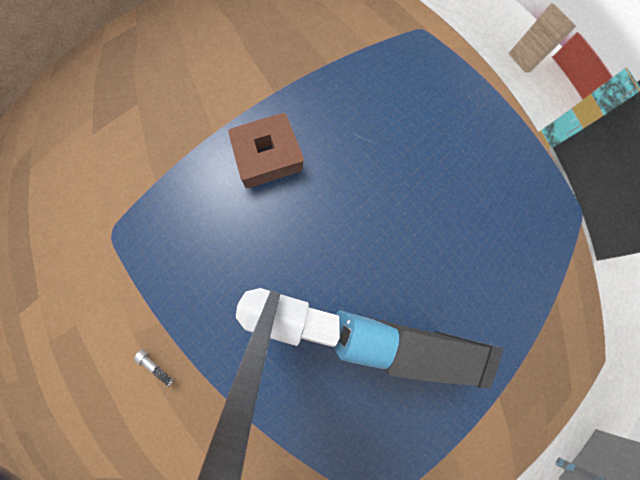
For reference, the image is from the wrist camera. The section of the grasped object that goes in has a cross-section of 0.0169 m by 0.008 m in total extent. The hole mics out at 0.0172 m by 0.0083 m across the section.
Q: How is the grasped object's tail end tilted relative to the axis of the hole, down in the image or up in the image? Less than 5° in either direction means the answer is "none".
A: none
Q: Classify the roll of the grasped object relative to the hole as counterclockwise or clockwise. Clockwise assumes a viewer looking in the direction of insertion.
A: Clockwise
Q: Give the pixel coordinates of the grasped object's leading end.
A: (336, 332)
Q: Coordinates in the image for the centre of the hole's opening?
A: (344, 335)
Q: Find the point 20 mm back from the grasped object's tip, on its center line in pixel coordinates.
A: (295, 321)
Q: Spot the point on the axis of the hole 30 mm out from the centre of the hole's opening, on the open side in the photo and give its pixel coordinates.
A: (282, 317)
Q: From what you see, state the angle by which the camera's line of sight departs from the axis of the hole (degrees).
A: 76
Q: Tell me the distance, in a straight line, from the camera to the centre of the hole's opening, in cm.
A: 12.2 cm
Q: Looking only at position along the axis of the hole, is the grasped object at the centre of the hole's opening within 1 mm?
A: No
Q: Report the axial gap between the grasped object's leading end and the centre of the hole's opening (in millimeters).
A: 3.8
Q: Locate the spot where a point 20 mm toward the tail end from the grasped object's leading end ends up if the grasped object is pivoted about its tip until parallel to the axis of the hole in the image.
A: (295, 320)
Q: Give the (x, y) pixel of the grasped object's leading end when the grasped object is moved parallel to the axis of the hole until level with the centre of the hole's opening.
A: (344, 334)
